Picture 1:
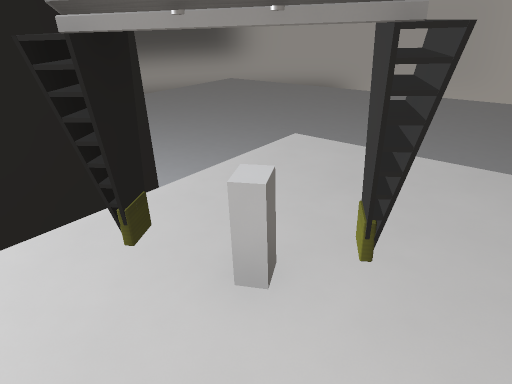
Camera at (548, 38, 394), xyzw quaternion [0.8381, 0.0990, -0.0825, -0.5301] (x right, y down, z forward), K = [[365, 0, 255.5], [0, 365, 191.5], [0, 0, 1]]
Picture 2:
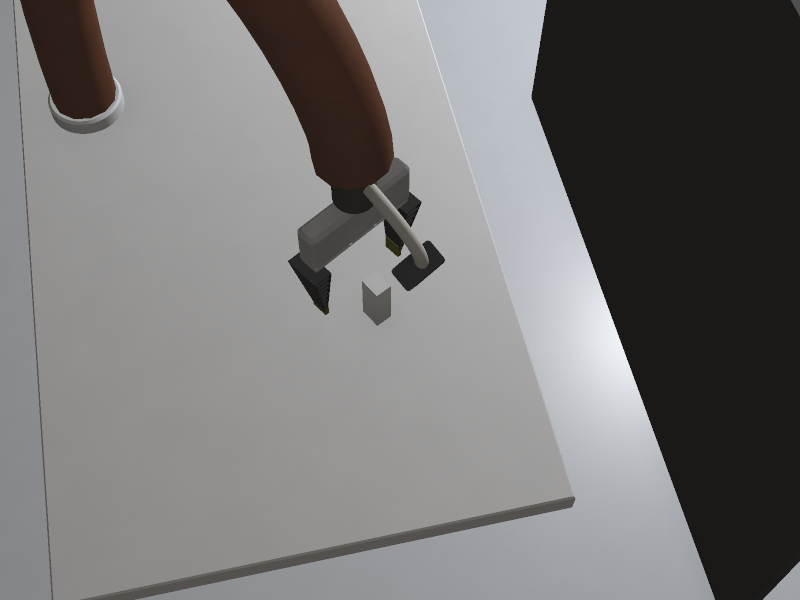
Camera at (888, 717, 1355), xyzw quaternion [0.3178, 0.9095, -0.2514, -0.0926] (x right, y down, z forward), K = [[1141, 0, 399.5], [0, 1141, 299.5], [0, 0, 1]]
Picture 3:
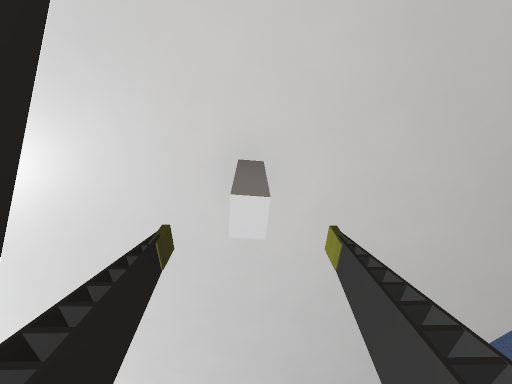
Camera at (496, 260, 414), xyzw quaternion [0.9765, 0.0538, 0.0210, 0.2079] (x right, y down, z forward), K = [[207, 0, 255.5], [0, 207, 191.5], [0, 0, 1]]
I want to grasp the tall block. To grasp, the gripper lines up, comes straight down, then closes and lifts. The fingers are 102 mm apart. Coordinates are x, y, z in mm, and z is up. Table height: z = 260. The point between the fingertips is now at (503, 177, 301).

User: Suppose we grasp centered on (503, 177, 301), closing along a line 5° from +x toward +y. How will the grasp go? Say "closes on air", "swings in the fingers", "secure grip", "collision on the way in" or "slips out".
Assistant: closes on air
